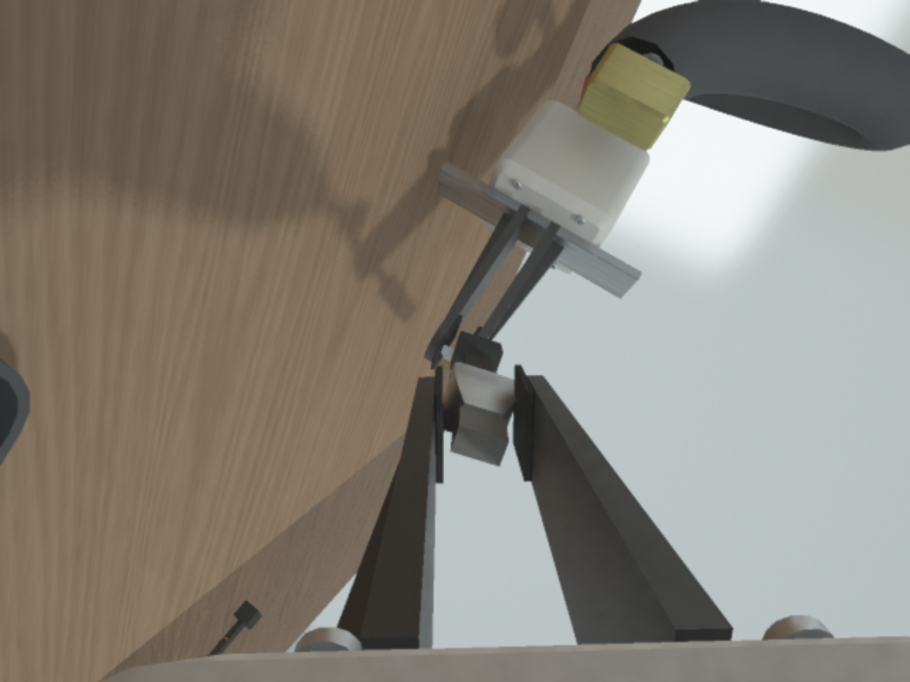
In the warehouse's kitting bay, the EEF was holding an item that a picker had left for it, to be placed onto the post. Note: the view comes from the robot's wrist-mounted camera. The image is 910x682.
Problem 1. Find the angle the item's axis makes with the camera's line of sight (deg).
15.6
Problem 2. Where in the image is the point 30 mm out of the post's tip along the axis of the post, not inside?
[451, 346]
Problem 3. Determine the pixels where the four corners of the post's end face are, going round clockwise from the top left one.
[444, 344], [460, 351], [457, 358], [441, 351]
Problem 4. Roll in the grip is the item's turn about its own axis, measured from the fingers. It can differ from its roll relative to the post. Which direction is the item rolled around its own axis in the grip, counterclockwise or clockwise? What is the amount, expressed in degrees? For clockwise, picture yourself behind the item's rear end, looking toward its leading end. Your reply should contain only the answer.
18.2 deg clockwise
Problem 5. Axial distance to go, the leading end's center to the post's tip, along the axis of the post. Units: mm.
Can't tell exactly when looking along the axis: probably 0 to 6 mm. A look from the side would help.
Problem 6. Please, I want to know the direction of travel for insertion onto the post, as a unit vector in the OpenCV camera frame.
[-0.01, 0.08, 1.00]
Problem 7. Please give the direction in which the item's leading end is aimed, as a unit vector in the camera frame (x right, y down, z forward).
[0.03, -0.25, 0.97]
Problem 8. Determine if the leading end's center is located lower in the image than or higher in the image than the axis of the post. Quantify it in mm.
0 mm
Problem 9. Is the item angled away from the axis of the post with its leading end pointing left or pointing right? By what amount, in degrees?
2.4 deg right
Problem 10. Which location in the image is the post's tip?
[450, 351]
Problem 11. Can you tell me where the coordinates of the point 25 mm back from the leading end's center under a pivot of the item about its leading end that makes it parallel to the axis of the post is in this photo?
[480, 347]
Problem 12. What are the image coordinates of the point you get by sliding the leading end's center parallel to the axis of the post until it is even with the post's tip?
[475, 352]
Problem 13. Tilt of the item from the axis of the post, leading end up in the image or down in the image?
up
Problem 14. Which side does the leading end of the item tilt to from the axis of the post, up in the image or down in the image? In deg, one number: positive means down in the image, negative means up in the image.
-18.7
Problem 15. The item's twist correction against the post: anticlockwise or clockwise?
The twist correction is clockwise.
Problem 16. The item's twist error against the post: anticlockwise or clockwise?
The twist error is anticlockwise.
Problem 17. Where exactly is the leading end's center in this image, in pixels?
[476, 352]
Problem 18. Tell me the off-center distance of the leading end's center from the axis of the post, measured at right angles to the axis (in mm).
9
